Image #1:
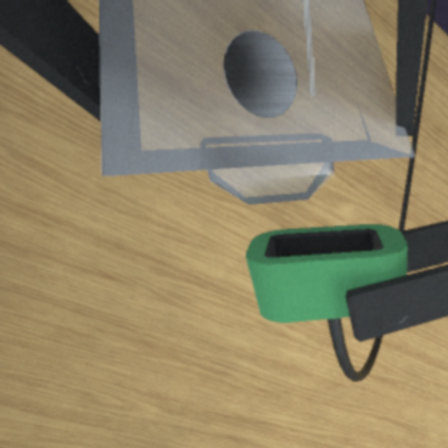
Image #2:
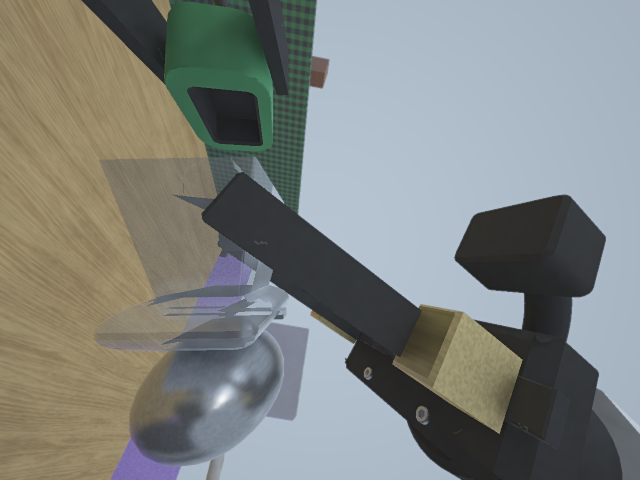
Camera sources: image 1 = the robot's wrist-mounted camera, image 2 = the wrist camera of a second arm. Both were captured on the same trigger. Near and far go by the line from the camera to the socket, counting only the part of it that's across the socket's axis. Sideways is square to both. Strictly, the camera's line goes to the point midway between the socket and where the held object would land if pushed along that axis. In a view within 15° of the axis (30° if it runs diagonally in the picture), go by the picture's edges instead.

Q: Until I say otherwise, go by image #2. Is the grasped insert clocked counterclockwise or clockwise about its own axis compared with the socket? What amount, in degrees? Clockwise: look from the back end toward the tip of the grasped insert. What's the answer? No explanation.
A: Counterclockwise, 10 degrees

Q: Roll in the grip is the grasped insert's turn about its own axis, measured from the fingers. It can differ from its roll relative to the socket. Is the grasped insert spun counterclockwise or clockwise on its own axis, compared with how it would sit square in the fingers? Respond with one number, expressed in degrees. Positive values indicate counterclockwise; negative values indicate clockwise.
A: 20

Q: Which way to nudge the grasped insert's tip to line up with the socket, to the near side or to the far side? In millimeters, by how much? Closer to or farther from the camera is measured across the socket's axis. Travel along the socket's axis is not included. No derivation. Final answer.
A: Near side, 10.7 mm

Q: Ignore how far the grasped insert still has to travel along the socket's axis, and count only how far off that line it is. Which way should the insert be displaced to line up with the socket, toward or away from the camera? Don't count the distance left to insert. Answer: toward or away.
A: toward

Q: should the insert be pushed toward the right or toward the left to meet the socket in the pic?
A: toward the right

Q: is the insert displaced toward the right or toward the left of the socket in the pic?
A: toward the left
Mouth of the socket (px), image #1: (324, 241)
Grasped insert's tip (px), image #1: (277, 198)
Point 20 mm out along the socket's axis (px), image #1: (314, 155)
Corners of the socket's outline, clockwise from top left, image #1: (273, 235), (372, 229), (381, 248), (267, 256)
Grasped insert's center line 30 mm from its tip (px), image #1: (248, 37)
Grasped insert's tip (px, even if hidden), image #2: (227, 167)
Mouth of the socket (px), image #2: (231, 122)
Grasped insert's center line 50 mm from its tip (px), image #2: (223, 315)
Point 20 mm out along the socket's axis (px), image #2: (230, 184)
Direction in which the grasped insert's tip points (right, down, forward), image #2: [-0.02, -0.99, 0.10]
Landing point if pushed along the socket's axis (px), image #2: (227, 138)
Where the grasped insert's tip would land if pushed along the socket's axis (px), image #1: (285, 240)
